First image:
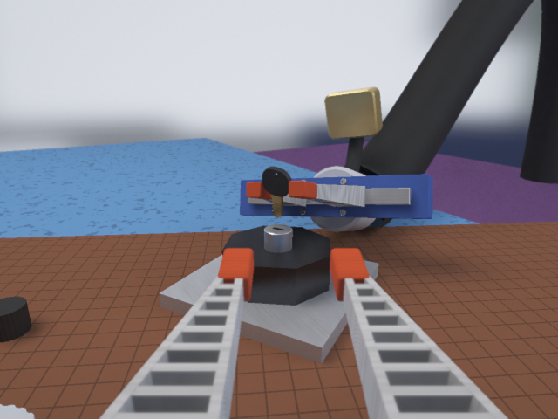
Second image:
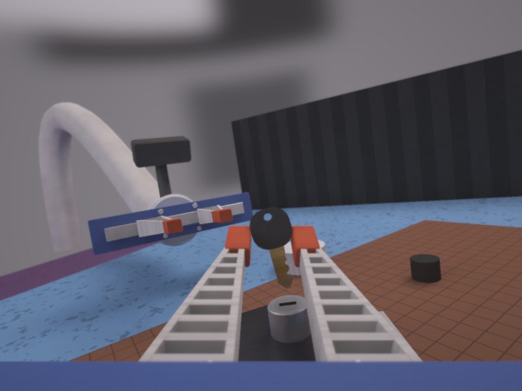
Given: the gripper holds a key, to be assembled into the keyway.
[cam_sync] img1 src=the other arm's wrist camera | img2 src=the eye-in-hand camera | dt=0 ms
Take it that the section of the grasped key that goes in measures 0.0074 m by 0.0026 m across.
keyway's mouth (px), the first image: [278, 228]
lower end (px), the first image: [277, 216]
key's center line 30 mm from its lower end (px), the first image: [276, 178]
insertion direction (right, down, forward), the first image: [-0.01, 0.95, 0.31]
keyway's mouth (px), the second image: [287, 303]
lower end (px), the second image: [288, 287]
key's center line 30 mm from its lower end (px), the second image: [269, 223]
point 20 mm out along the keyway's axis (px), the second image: [281, 261]
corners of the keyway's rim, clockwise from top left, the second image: [278, 303], [296, 301], [296, 304], [279, 306]
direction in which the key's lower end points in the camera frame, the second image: [0.27, 0.94, -0.22]
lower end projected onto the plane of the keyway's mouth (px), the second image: [290, 304]
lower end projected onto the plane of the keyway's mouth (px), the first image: [277, 228]
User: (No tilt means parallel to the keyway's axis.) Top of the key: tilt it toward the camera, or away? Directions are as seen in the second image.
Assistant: Toward
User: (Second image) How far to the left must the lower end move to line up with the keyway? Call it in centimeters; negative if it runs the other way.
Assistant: +0.1
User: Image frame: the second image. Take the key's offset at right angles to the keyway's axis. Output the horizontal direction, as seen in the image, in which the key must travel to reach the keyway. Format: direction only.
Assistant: left
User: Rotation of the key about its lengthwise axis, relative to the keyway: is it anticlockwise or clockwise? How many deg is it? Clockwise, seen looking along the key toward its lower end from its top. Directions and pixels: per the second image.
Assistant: Unclear from this view: somewhere between 11° clockwise and 18° anticlockwise. A closer look or another angle would help.
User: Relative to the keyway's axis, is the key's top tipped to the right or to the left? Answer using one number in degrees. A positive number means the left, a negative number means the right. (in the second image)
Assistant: +9
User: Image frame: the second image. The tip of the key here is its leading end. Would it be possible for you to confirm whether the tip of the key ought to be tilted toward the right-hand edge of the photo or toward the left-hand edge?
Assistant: It ought to be tilted toward the left-hand edge.
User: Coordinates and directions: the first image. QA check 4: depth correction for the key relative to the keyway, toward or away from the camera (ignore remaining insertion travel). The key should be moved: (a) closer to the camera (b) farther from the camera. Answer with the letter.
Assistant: a
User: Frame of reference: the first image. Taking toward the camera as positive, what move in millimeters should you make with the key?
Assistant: 2 mm
